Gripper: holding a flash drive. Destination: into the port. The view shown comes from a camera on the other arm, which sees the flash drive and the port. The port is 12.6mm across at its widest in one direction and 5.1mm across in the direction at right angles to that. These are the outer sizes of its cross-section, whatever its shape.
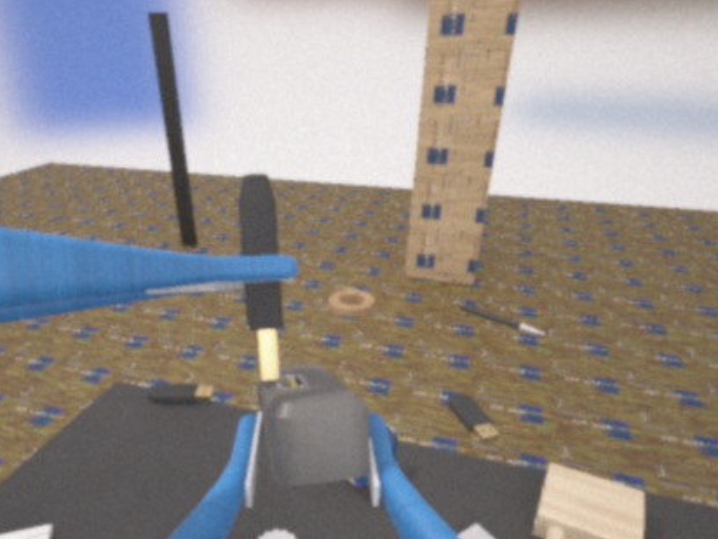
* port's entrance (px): (290, 381)
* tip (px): (268, 376)
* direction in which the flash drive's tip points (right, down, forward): [0.06, 0.99, 0.14]
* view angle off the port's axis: 78 degrees
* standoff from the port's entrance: 0.9 mm
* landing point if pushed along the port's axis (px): (268, 379)
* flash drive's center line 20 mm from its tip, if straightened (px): (262, 293)
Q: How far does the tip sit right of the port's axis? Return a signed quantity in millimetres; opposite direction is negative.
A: -5.2
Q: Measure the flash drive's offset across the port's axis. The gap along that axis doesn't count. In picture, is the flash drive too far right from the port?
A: No
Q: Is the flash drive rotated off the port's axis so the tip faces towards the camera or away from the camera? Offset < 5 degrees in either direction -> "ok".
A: ok
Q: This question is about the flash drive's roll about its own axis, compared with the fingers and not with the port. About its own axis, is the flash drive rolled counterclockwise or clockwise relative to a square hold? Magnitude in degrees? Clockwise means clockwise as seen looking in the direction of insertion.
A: 16 degrees clockwise
